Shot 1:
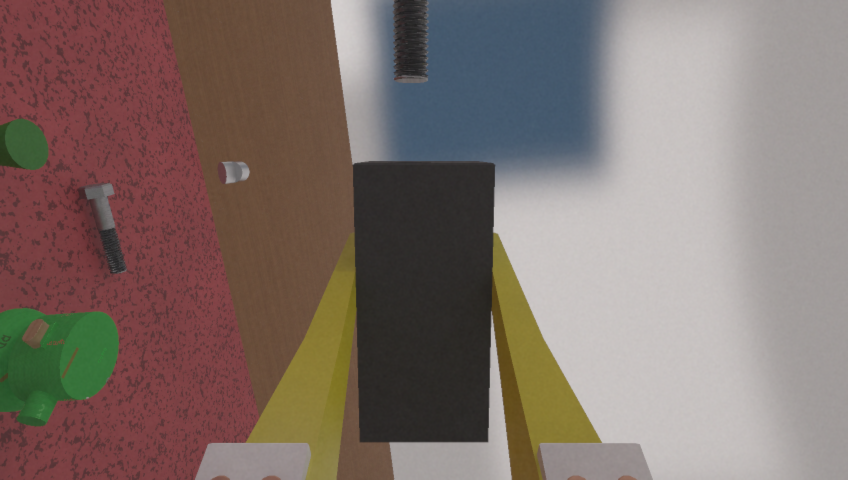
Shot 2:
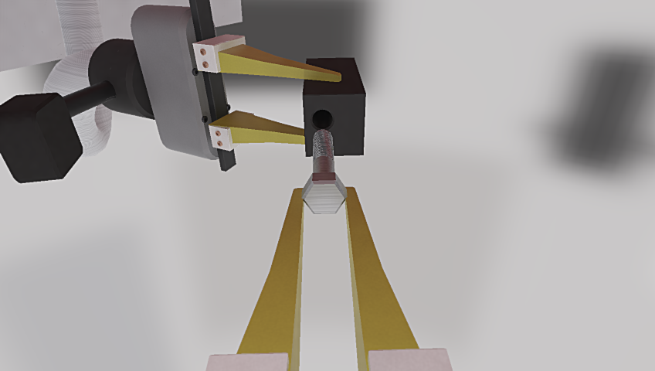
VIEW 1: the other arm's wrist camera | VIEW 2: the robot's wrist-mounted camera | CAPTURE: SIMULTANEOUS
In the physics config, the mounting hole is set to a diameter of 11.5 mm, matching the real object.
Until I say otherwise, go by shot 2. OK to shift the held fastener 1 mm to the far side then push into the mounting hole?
No. That move goes the wrong way. Shift the held fastener 1 mm to the near side. Then guide it straight in.
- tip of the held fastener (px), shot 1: [411, 80]
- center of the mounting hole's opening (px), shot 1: [409, 162]
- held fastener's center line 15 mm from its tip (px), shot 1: [410, 24]
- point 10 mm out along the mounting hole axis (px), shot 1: [409, 126]
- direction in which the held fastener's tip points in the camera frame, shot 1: [0.00, 0.99, 0.17]
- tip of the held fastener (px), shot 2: [322, 137]
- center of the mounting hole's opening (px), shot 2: [322, 120]
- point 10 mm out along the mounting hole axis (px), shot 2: [322, 127]
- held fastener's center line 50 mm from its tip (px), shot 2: [324, 190]
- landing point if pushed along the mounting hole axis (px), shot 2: [322, 121]
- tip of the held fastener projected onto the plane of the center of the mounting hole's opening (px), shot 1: [411, 162]
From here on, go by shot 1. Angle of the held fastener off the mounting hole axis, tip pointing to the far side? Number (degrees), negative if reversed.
0
